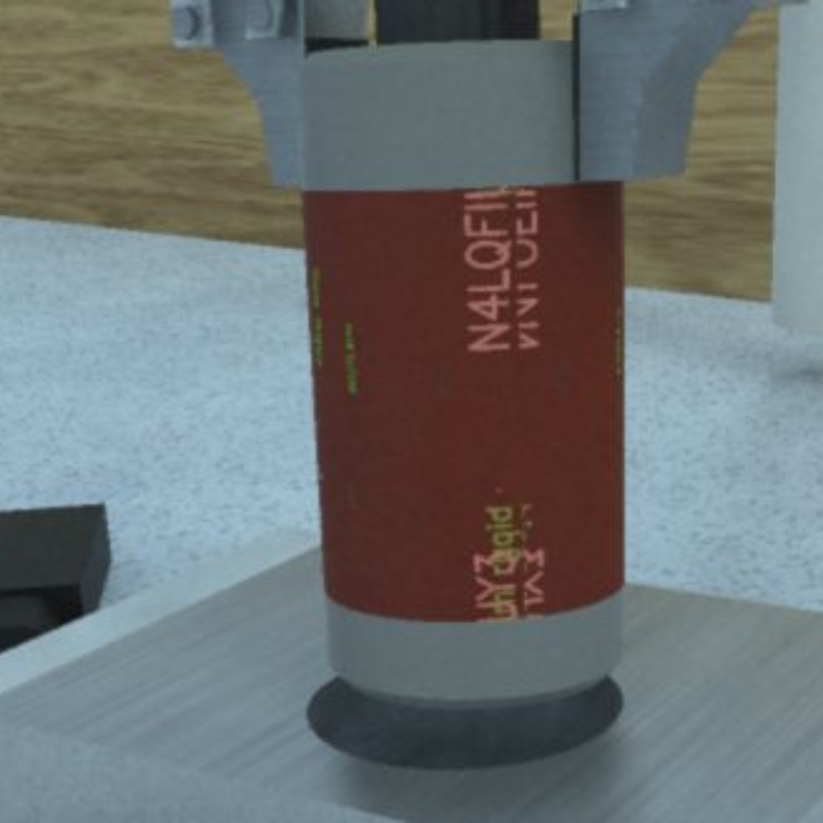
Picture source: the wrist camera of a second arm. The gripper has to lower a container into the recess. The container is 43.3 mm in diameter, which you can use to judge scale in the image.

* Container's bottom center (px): [476, 665]
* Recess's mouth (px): [464, 702]
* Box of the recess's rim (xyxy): [306, 645, 623, 769]
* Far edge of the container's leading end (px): [474, 628]
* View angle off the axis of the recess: 67.2 degrees
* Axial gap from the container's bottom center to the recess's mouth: 0.63 cm
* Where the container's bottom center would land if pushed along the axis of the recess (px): [478, 705]
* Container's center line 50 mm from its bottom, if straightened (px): [461, 323]
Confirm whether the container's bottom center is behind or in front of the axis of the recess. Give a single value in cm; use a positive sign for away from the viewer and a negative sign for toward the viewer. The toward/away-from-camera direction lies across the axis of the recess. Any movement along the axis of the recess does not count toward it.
-0.14
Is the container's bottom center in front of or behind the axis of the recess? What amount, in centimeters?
In front, 0.14 cm
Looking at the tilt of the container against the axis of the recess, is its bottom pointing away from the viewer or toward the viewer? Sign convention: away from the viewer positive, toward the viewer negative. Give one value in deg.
-4.2
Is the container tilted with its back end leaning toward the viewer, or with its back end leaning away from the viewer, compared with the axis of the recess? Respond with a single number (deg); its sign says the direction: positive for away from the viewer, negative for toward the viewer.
4.2
